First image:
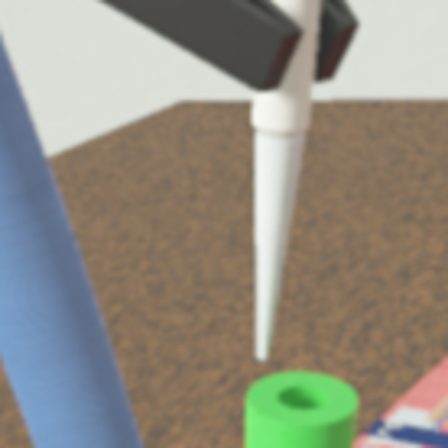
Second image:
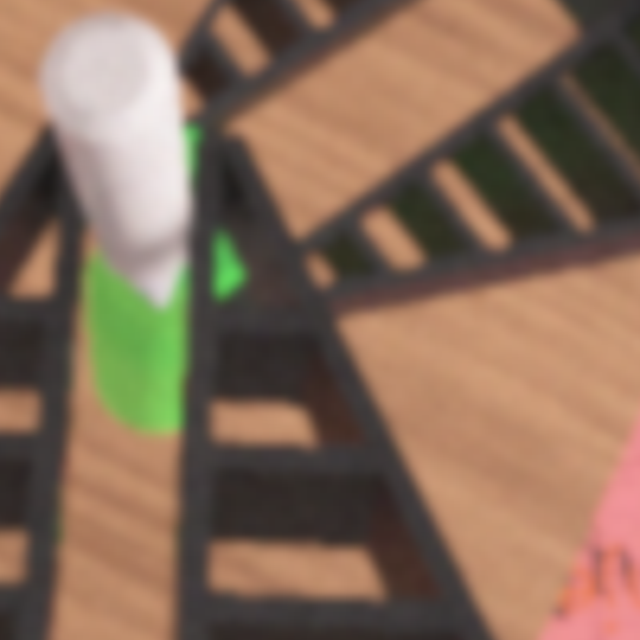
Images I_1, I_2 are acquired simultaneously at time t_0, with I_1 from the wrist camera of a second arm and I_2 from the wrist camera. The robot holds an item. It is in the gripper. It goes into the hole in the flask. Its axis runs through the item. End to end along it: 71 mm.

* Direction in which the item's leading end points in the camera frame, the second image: [-0.01, 0.34, 0.94]
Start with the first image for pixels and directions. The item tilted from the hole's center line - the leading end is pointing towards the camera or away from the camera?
Towards
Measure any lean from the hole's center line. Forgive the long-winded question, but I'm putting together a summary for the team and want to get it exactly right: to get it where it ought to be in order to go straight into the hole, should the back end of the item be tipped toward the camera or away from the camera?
Toward
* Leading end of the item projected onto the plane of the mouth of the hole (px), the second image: [159, 302]
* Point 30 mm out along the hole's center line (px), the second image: [200, 123]
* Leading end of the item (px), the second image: [159, 299]
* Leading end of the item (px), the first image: [263, 357]
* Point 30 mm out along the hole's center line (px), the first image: [315, 139]
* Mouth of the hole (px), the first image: [302, 397]
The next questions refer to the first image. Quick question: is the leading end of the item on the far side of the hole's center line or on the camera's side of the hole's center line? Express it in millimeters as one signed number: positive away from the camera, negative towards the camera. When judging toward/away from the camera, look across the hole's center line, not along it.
+6.3
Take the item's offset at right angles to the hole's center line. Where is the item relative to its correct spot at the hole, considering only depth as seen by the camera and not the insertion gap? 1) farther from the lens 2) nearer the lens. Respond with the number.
1
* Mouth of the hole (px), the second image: [185, 204]
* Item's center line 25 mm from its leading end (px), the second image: [146, 244]
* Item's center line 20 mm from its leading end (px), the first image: [275, 194]
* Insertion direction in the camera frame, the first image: [-0.07, 0.89, 0.46]
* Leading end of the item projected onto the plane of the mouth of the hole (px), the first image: [262, 371]
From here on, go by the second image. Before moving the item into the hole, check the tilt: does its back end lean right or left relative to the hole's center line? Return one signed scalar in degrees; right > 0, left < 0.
-3
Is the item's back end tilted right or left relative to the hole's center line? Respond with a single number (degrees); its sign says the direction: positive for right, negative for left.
-3
